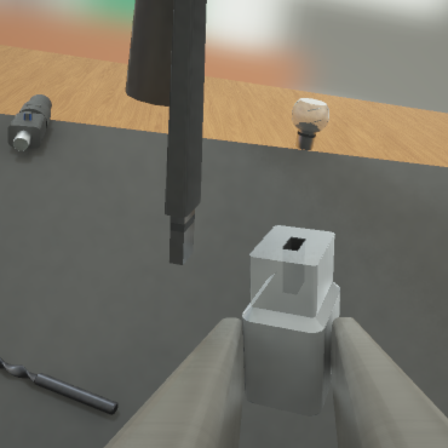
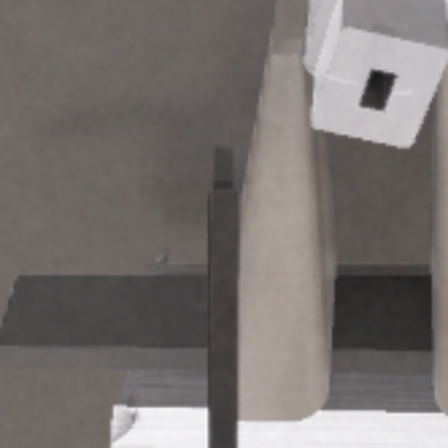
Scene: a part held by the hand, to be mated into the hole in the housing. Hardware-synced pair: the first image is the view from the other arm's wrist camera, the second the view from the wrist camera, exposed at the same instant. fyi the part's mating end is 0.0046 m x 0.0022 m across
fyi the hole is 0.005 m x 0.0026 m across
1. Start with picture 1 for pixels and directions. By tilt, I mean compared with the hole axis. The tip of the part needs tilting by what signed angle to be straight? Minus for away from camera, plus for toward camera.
+2°
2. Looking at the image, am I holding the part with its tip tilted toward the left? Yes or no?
Yes
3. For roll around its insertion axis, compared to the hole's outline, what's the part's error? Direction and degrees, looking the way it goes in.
Counterclockwise 9°
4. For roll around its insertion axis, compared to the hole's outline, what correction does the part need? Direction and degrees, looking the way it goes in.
Clockwise 9°
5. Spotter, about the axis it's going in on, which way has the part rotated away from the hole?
Counterclockwise
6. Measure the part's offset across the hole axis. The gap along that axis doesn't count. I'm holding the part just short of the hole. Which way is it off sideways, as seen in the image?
Left.
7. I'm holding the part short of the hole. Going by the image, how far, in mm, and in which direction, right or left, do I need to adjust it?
18.9 mm, right
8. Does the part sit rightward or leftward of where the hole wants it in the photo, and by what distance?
Leftward, 18.9 mm
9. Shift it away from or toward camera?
Away
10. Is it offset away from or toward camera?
Toward
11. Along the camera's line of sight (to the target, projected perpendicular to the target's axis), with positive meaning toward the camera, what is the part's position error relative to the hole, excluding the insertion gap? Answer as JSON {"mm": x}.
{"mm": 6.6}
